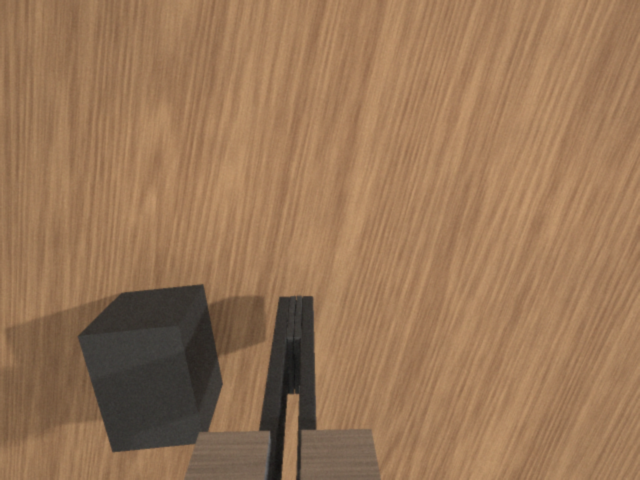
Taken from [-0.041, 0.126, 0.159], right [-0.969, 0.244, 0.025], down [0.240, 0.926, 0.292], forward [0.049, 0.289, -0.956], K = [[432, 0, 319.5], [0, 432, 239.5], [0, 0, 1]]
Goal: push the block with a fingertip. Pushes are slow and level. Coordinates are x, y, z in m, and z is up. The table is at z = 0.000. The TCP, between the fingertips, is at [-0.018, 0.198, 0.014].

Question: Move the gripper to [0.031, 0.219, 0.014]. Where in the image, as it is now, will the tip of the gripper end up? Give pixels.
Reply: [191, 396]

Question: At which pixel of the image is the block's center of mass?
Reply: [160, 363]

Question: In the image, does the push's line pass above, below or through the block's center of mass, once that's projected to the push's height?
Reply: Below it

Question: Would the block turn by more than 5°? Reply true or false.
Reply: true

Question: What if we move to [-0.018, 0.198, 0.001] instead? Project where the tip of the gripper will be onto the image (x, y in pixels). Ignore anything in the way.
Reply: [297, 305]

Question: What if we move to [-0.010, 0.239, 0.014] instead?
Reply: [303, 414]

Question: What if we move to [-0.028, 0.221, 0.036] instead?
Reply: [341, 404]
